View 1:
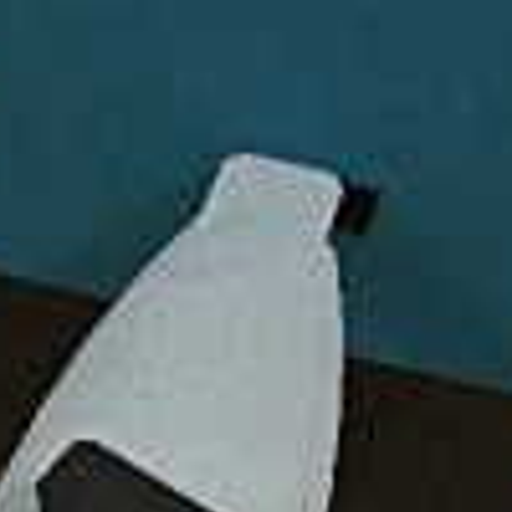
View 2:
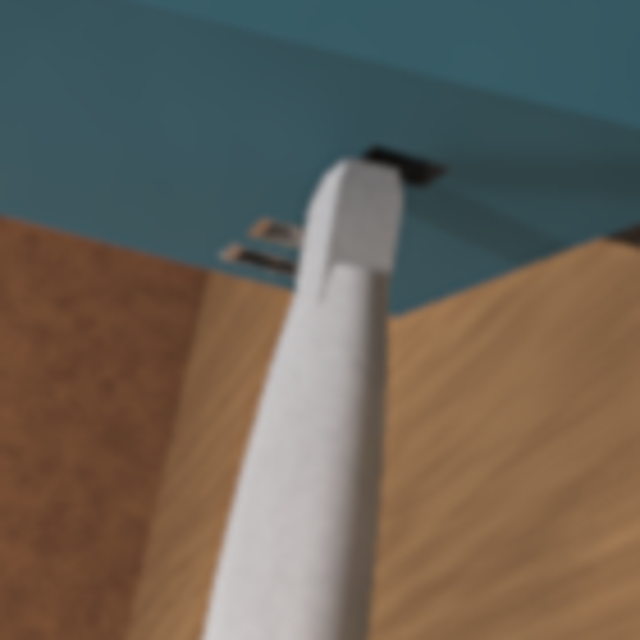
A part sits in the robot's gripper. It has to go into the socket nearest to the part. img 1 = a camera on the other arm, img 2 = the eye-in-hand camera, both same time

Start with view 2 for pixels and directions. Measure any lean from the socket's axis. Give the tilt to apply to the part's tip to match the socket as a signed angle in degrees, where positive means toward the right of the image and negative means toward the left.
+4°

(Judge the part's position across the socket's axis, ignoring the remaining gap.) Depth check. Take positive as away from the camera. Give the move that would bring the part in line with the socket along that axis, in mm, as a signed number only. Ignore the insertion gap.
-2.3

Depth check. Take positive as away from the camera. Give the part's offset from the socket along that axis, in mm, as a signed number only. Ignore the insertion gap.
+2.3

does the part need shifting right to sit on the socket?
yes
